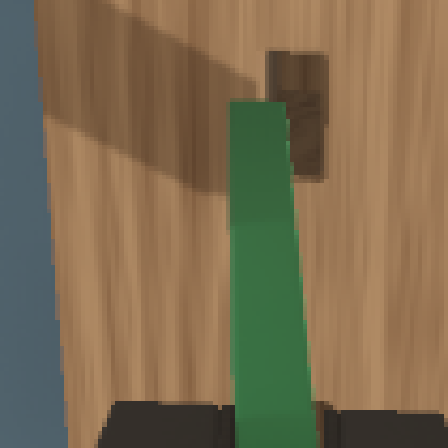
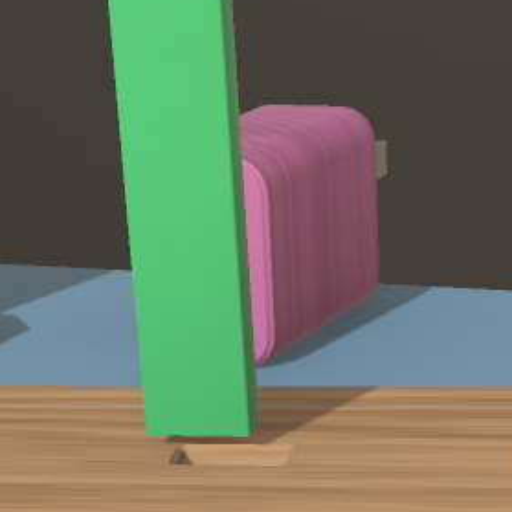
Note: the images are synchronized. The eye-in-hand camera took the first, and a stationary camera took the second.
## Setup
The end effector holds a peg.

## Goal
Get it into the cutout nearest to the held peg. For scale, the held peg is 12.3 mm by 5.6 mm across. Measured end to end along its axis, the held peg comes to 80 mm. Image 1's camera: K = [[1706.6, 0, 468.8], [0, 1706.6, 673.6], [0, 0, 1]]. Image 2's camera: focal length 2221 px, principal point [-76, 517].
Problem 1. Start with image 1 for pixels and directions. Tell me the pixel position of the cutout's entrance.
[292, 117]
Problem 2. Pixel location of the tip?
[256, 161]
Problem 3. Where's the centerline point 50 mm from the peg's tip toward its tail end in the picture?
[268, 390]
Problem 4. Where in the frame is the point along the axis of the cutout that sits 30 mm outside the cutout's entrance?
[275, 233]
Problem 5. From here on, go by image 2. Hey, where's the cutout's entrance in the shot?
[231, 454]
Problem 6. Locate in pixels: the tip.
[202, 425]
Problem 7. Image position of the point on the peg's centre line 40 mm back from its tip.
[176, 89]
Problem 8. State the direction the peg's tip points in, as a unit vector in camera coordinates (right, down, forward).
[0.12, 0.90, 0.43]
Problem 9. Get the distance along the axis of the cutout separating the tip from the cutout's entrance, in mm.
2.3 mm
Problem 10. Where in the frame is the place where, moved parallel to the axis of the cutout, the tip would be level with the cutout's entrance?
[203, 444]
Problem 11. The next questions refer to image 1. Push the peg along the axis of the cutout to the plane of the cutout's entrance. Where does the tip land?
[258, 153]
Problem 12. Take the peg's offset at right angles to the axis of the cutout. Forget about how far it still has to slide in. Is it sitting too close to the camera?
No
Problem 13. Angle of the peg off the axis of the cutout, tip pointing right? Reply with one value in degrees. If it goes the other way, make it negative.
-5
